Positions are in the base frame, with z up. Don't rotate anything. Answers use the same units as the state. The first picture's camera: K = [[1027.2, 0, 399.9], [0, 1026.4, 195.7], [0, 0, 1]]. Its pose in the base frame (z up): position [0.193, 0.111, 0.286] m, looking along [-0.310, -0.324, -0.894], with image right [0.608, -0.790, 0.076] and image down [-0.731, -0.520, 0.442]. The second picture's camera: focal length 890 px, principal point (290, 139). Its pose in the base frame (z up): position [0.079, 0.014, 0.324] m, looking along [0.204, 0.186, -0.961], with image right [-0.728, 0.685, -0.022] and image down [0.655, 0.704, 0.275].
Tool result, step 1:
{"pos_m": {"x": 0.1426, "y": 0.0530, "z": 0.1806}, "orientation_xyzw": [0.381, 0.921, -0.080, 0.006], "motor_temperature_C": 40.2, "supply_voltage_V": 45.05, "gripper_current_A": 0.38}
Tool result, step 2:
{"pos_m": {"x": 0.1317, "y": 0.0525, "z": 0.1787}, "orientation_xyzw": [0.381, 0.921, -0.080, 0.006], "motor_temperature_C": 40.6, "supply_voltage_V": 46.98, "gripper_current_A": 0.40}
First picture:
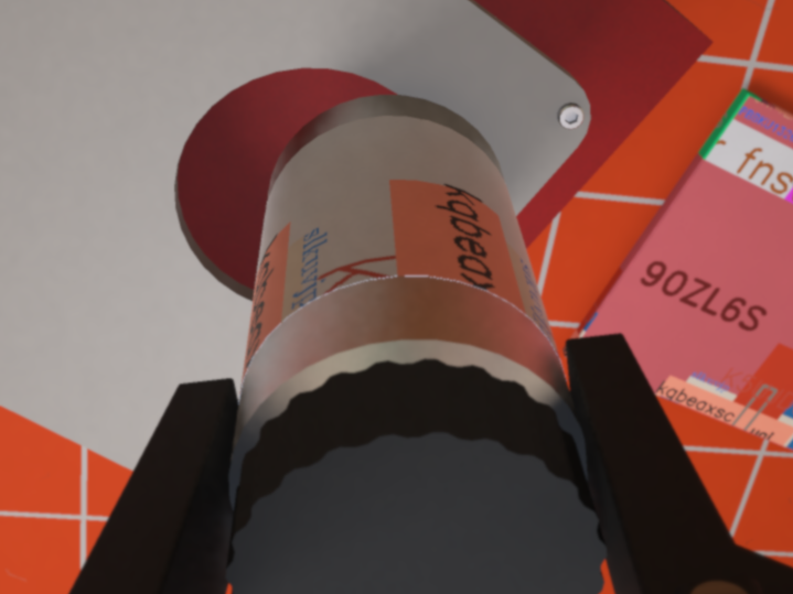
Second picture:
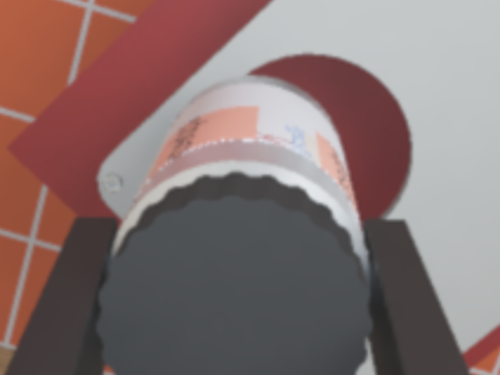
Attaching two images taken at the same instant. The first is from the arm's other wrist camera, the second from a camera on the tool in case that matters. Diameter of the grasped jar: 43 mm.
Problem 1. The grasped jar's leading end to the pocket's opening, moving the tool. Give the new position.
{"x": 0.1219, "y": 0.0619, "z": 0.1729}
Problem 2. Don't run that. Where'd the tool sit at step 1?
{"x": 0.1426, "y": 0.0530, "z": 0.1806}
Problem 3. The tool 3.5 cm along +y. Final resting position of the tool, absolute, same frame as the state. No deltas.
{"x": 0.1317, "y": 0.0875, "z": 0.1787}
